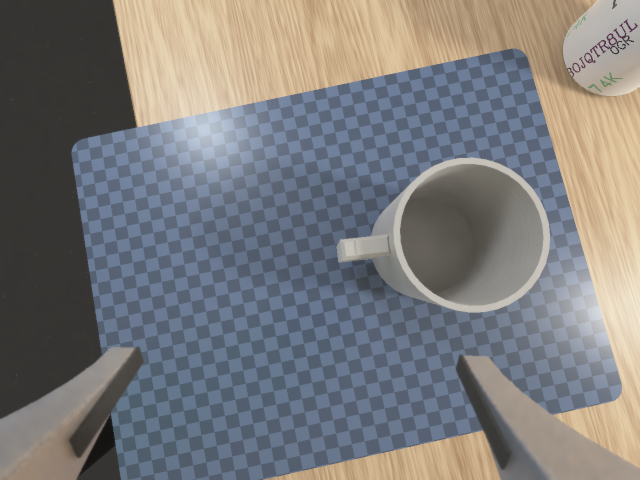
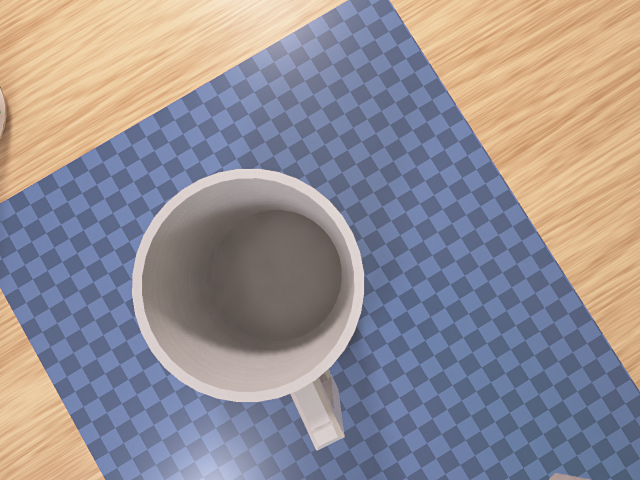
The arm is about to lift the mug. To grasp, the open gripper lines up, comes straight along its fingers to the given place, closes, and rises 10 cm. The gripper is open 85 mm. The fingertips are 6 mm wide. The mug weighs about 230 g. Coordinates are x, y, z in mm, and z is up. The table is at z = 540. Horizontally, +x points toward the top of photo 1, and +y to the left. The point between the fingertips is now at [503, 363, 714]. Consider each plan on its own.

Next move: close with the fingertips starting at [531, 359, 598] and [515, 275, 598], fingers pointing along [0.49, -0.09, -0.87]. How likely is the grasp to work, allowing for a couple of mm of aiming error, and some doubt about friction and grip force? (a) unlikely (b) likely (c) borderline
a

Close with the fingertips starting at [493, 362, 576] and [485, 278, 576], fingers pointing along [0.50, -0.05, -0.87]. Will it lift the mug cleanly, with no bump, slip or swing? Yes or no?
No

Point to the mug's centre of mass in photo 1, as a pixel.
[430, 242]

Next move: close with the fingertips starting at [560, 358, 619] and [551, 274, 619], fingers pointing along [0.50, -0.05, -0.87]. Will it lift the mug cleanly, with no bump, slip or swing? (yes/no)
yes

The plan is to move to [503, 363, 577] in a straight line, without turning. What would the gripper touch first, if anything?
Nothing

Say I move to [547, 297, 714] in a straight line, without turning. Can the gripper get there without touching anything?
Yes

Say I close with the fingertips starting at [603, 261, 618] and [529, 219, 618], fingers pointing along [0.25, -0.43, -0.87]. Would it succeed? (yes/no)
no

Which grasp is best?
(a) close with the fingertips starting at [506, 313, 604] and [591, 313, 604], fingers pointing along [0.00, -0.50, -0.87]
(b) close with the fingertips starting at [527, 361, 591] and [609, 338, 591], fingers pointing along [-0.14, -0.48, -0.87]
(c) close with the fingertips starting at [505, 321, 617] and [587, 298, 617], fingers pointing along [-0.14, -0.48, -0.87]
(a)

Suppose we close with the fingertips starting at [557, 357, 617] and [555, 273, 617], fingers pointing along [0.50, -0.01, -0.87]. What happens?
It's held firmly, and lifts cleanly.

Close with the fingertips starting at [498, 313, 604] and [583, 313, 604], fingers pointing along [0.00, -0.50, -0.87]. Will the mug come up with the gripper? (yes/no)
yes
